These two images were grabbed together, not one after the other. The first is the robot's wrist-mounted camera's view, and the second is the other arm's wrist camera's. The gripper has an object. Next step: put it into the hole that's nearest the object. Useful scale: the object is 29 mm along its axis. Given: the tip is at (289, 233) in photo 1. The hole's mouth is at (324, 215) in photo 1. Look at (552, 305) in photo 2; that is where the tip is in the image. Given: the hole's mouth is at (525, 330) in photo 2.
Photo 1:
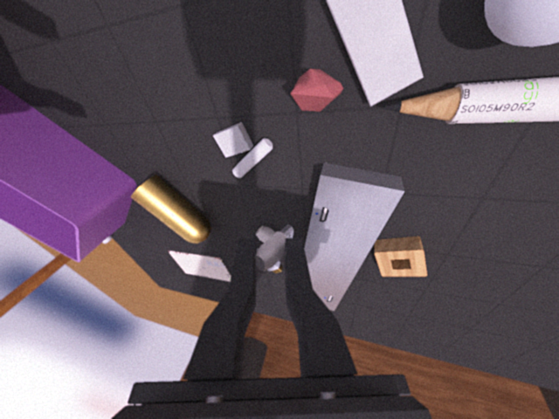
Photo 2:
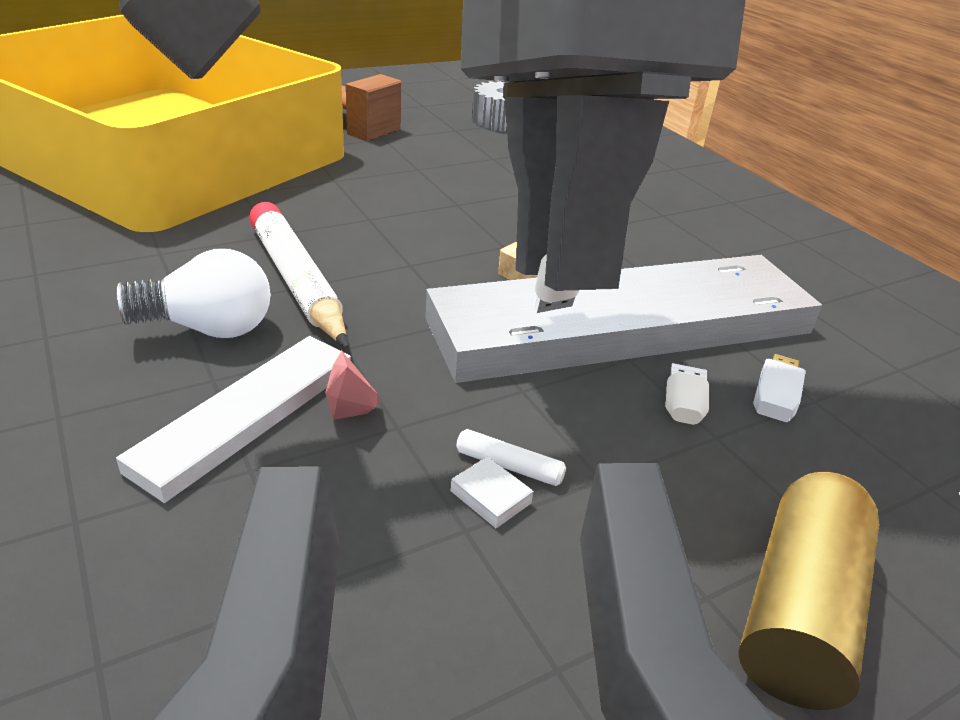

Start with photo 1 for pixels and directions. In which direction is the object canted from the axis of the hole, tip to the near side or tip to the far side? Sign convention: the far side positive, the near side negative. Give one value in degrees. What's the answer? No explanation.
4.6

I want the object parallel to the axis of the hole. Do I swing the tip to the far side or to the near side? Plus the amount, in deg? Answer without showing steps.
4.6 deg to the near side

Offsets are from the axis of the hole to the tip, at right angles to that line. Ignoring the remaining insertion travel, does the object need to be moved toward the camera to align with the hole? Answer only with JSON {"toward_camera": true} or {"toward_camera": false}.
{"toward_camera": true}

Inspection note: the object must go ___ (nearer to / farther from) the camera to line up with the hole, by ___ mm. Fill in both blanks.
Nearer to, 1.4 mm

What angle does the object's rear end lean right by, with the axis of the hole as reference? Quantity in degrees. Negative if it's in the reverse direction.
-20.3

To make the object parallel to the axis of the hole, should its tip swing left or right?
left
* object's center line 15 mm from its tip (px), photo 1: (275, 247)
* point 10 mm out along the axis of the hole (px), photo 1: (322, 225)
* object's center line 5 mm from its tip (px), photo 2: (554, 297)
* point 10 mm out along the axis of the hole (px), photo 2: (528, 309)
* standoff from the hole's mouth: 23.2 mm
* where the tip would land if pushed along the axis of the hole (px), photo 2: (544, 356)
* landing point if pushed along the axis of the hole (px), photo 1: (297, 209)

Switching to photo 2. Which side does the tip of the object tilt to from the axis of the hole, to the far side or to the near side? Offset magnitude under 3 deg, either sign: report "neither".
far side

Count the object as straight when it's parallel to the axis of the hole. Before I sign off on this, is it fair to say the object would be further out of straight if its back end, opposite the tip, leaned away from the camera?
No
